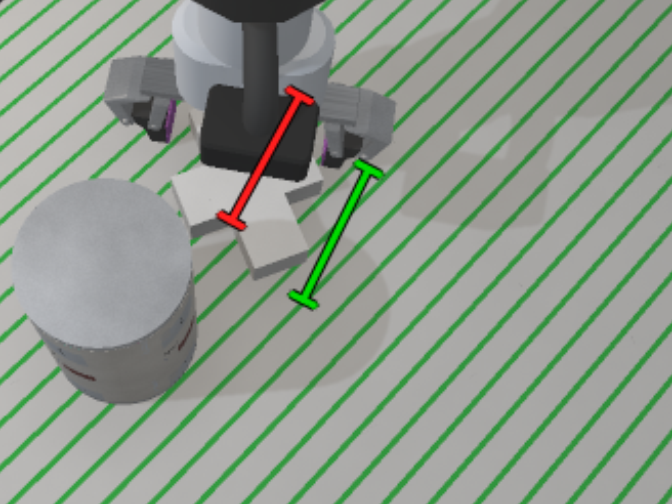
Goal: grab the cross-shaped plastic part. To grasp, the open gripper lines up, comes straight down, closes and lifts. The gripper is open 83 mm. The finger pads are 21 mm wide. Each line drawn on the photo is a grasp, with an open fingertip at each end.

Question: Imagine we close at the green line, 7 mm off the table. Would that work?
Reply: No
